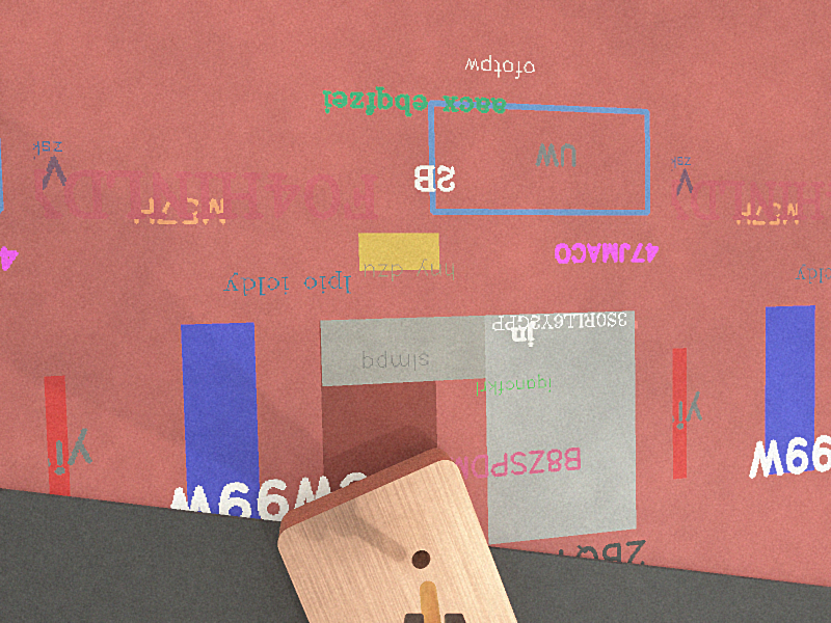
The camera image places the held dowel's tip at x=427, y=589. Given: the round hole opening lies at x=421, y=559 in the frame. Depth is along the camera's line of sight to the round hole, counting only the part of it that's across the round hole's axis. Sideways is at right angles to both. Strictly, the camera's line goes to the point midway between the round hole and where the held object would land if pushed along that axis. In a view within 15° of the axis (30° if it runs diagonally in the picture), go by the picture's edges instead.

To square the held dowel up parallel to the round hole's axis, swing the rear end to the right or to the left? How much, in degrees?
right, 7 deg
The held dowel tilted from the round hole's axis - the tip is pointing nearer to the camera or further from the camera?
further
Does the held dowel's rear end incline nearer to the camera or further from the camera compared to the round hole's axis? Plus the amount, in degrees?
nearer, 6 deg
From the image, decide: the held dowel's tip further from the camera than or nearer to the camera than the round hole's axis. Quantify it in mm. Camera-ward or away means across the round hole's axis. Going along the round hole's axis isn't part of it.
further, 3 mm
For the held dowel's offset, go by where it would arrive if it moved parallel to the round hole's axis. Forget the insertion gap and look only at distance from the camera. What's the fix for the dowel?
Move it toward the camera.
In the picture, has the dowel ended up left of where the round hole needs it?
Yes
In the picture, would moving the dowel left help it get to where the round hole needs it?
No
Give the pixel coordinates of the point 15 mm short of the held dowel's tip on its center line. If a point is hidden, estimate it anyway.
x=431, y=617
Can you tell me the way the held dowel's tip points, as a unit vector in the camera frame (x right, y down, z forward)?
[-0.03, 0.03, 1.00]
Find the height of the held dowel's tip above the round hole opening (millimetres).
11 mm
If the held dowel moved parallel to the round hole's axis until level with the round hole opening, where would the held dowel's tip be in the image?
x=420, y=570
